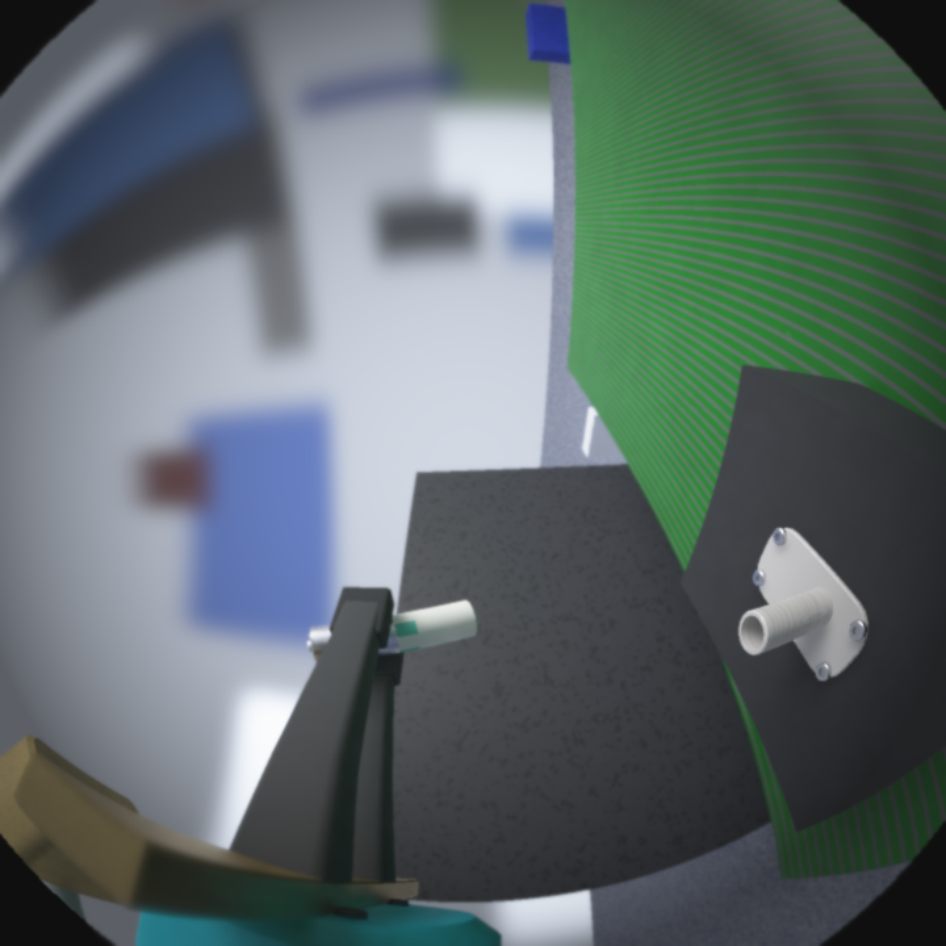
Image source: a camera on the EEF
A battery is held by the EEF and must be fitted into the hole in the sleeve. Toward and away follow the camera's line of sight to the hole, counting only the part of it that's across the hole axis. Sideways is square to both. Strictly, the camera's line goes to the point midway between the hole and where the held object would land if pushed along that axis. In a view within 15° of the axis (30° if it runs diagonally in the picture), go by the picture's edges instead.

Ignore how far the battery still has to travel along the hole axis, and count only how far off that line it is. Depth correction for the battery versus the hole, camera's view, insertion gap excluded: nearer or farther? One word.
nearer
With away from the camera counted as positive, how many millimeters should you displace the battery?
-10.9 mm
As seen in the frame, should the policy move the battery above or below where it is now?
Below
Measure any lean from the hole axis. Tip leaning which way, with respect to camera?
Away from the camera.
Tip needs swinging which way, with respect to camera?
Toward the camera.
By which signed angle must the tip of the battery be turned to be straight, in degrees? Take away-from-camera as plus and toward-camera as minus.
-17.8°
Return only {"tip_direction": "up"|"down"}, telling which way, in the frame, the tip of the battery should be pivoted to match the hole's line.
{"tip_direction": "down"}
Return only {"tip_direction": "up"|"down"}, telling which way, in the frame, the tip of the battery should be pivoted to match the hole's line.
{"tip_direction": "down"}
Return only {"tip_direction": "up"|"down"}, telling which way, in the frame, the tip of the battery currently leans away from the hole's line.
{"tip_direction": "up"}
